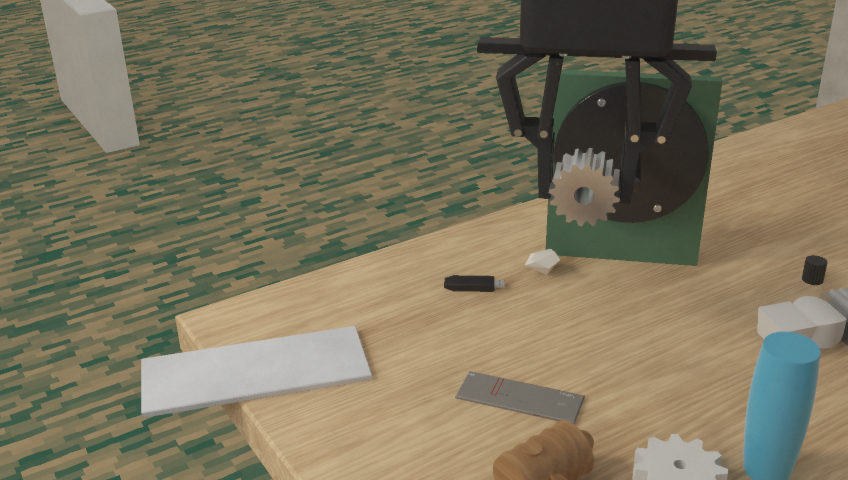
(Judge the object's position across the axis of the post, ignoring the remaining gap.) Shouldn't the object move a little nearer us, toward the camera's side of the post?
No
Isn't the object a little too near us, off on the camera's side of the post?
Yes
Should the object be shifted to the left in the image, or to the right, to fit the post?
It should be shifted to the right.
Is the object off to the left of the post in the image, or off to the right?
It's off to the left.
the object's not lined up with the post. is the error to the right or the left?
to the left
